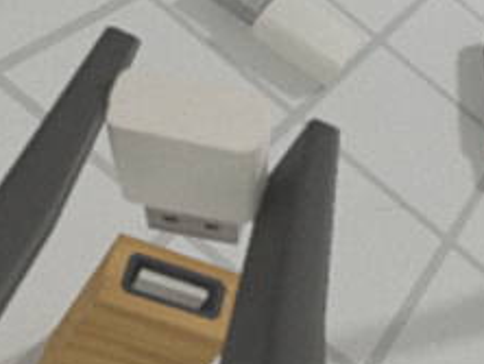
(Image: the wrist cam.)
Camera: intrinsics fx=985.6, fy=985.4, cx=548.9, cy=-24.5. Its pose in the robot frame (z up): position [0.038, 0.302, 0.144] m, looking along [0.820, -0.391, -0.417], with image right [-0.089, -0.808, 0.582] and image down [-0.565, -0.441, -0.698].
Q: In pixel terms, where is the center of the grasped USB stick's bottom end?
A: [198, 222]
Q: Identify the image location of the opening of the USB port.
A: [175, 286]
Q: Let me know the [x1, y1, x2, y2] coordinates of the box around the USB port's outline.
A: [127, 258, 219, 314]
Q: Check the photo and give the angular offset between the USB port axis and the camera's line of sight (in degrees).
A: 40°
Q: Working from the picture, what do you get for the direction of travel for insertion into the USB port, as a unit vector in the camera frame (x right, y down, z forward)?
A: [-0.58, 0.70, 0.42]
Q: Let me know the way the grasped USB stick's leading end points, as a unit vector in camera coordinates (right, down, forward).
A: [-0.25, 0.55, 0.79]
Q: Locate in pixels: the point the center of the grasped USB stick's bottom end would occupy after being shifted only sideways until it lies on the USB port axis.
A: [210, 239]
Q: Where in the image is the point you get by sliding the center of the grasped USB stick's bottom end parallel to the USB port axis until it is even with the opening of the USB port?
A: [163, 269]
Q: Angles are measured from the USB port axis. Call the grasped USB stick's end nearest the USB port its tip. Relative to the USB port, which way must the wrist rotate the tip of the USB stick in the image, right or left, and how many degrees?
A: Left, 13 degrees
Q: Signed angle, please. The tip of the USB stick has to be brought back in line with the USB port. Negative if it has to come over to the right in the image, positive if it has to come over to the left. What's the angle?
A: 13°
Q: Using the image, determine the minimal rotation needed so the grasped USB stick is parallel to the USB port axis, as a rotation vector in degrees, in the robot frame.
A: [21, 22, 0]
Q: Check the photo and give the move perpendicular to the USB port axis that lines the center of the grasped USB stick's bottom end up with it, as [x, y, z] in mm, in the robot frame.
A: [-2.0, -2.2, 0.0]
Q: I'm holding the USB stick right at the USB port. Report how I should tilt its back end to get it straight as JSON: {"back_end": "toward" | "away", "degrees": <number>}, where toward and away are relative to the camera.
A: {"back_end": "away", "degrees": 27}
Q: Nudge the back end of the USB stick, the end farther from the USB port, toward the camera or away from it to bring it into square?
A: Away from it
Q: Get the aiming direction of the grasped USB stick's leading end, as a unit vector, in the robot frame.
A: [0.36, -0.35, -0.87]
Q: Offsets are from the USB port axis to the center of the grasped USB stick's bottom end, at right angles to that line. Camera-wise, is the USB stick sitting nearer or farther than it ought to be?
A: farther
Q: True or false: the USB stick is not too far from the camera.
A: False
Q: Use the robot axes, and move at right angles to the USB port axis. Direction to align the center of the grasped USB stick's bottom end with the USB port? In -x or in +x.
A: -x
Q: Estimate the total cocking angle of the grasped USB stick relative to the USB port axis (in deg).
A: 30°
